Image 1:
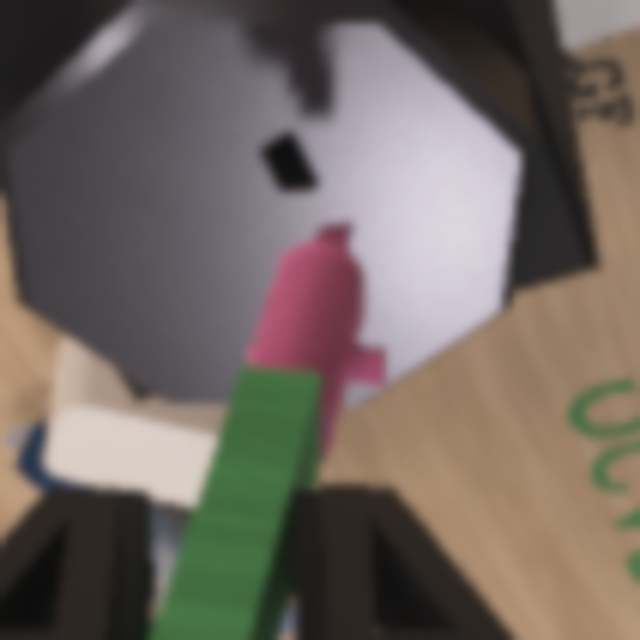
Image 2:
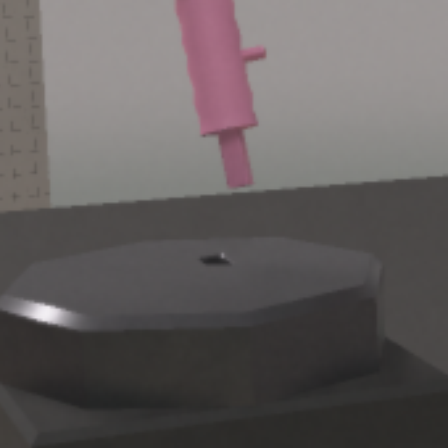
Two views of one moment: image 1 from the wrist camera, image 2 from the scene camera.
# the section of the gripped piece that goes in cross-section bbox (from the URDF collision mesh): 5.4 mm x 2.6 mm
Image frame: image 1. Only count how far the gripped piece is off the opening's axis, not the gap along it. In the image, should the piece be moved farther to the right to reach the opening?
No
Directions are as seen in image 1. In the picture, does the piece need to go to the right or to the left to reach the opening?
It needs to go to the left.
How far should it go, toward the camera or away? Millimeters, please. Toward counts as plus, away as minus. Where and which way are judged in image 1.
+1.1 mm
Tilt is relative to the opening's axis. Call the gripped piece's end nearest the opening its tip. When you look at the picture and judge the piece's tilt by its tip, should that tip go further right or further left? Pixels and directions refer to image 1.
The tip should go further left.
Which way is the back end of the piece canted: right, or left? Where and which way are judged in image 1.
It's canted left.
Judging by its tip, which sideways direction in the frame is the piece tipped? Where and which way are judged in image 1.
Right
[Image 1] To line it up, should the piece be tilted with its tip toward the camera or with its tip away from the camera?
Tilt it 11° with its tip toward the camera.
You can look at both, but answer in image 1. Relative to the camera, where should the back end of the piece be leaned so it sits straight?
Away from the camera
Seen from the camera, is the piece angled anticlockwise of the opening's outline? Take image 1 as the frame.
No
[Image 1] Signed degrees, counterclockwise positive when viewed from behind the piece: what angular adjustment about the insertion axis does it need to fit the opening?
+22
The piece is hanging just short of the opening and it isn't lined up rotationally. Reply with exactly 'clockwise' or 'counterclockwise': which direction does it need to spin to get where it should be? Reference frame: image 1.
counterclockwise
